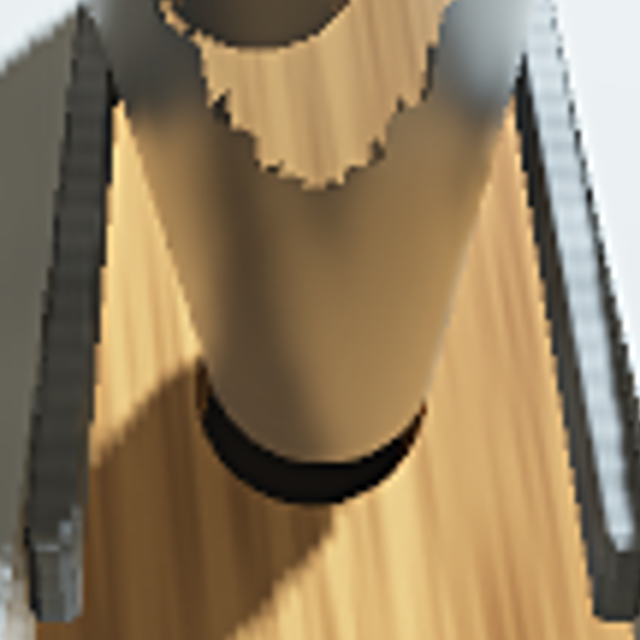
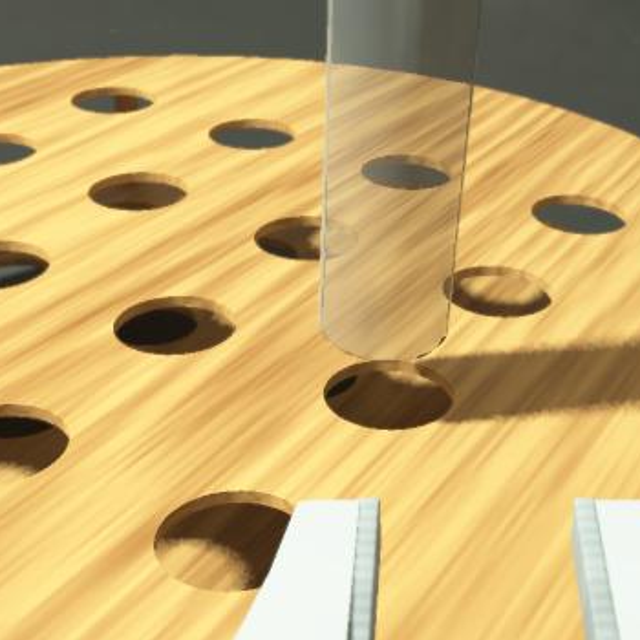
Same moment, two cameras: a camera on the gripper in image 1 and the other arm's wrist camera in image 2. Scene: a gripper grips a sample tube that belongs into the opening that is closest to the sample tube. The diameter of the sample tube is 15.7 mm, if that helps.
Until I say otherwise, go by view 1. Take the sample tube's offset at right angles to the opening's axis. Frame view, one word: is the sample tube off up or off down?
up

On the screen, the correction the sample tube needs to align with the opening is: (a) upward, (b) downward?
(b) downward

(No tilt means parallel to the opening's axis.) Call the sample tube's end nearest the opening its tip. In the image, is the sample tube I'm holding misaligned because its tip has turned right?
Yes

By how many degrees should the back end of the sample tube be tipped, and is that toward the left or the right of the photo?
2°, toward the right.
